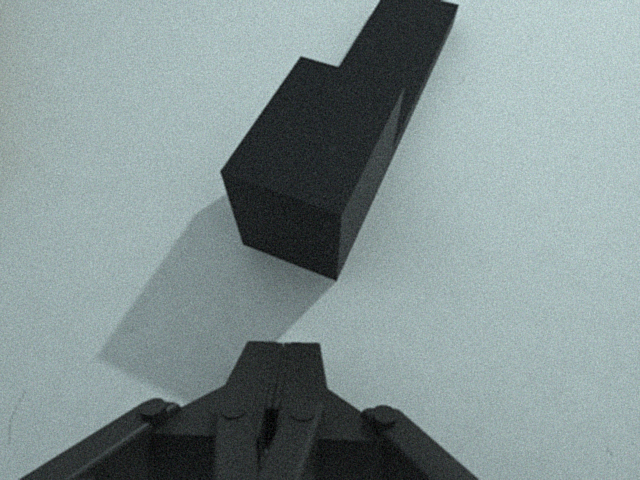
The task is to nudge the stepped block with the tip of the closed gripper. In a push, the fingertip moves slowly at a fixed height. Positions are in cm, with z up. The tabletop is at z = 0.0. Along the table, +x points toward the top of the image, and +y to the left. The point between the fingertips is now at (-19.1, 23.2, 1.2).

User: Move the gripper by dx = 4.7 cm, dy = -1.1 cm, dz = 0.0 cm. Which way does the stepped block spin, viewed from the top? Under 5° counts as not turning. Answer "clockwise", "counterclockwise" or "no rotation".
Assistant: no rotation
